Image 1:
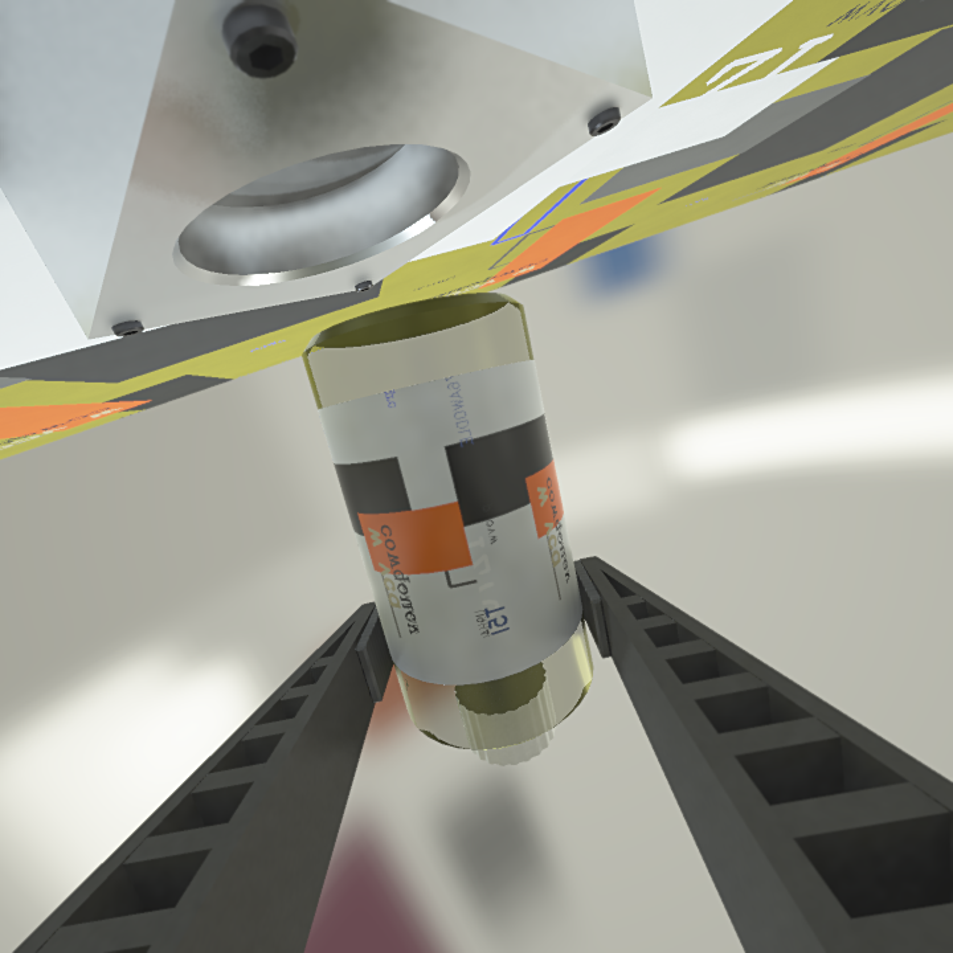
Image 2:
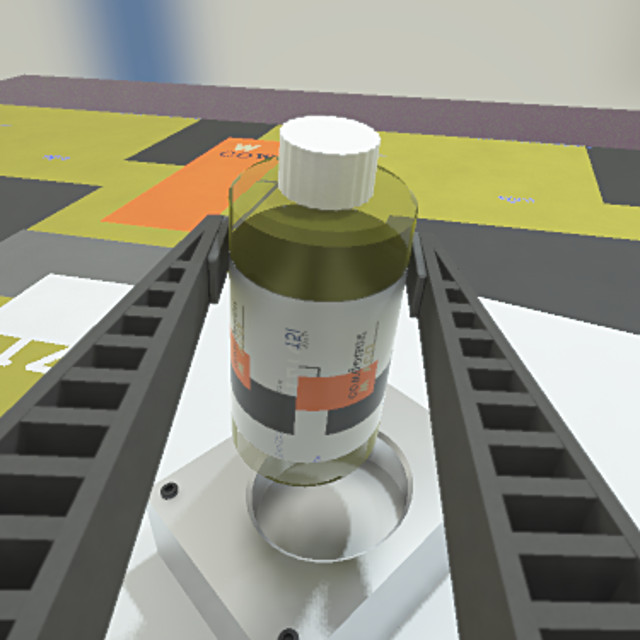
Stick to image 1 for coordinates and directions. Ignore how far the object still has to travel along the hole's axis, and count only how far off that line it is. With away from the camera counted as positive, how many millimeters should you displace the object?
-3.4 mm
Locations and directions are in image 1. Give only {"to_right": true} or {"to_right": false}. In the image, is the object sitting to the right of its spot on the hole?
{"to_right": true}
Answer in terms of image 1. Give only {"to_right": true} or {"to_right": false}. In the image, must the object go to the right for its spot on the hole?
{"to_right": false}
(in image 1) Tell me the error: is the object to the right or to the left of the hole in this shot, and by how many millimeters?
To the right, 6.9 millimeters
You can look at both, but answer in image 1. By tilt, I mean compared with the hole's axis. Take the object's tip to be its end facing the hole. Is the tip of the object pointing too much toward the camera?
No
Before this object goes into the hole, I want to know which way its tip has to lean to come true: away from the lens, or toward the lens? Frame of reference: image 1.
Toward the lens
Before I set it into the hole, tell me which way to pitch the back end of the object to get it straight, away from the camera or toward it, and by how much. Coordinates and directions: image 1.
Away from the camera by 4°
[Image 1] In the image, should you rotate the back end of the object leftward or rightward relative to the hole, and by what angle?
Rightward, 7°
